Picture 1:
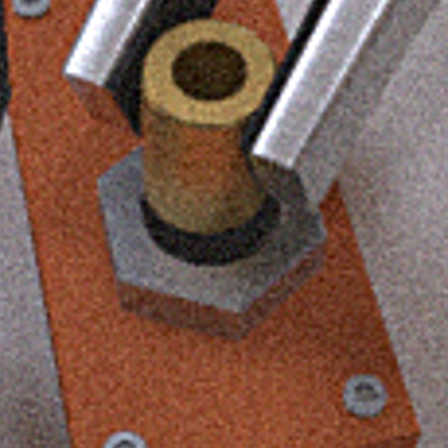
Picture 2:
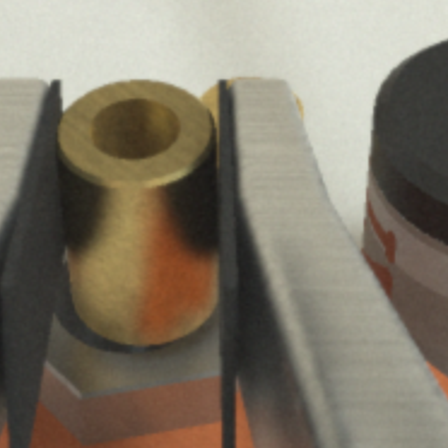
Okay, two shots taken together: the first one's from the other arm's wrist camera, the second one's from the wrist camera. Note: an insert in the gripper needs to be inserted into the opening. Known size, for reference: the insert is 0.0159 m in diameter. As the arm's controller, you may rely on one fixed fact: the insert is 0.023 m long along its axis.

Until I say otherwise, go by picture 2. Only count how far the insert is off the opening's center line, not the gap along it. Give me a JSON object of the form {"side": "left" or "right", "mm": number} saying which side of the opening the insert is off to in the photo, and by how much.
{"side": "right", "mm": 2}
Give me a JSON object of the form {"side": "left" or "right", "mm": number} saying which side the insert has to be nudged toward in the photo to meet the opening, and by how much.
{"side": "left", "mm": 2}
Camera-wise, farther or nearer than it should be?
Nearer
